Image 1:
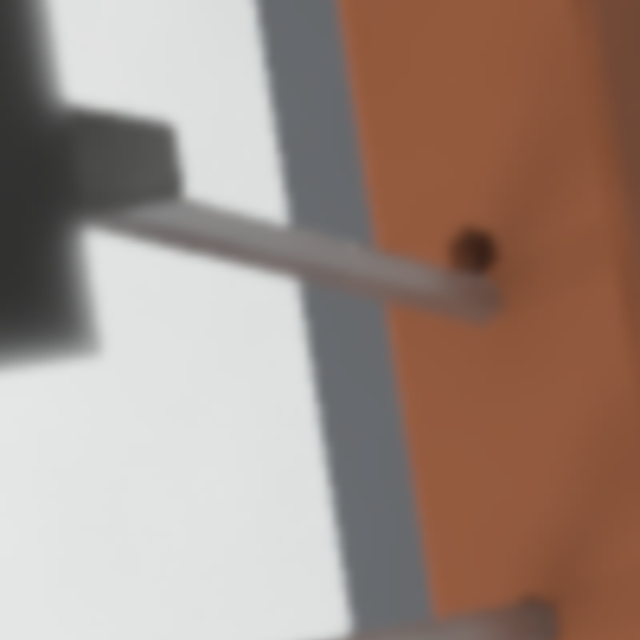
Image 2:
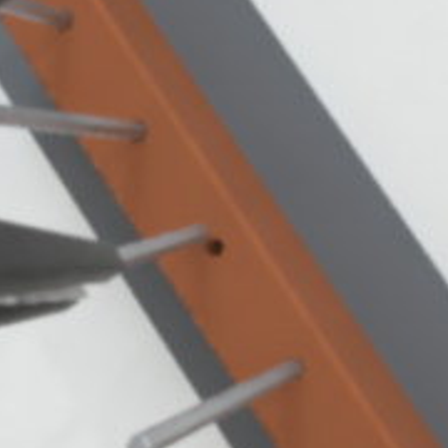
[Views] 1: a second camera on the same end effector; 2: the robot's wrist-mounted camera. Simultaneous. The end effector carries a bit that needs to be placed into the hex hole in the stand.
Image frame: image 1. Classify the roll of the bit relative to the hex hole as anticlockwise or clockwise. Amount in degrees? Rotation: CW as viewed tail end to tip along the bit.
Hard to tell from this view: probably between 13° clockwise and 20° anticlockwise. A closer look or another angle would help.
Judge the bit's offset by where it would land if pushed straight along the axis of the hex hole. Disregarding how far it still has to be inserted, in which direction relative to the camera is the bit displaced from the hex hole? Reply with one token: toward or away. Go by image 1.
toward
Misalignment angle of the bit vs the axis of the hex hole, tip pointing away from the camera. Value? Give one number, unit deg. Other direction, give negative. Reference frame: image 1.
-1
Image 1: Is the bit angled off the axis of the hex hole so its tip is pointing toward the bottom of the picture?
Yes
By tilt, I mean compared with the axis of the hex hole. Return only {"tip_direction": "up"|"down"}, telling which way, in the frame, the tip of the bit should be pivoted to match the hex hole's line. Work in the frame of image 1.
{"tip_direction": "up"}
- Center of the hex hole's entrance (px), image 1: [472, 252]
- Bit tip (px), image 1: [482, 302]
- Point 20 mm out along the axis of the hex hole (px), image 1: [370, 242]
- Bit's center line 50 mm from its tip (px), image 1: [181, 224]
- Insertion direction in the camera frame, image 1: [0.46, 0.05, 0.88]
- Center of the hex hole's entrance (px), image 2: [214, 247]
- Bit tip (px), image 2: [202, 232]
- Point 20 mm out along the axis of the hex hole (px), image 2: [178, 252]
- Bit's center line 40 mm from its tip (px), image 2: [132, 254]
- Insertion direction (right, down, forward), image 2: [0.41, -0.07, 0.91]
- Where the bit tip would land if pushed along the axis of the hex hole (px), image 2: [202, 232]
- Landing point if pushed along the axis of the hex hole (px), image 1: [483, 302]
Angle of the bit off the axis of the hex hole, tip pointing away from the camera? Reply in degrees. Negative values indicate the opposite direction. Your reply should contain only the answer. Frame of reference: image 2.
2
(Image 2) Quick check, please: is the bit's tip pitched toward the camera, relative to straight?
No
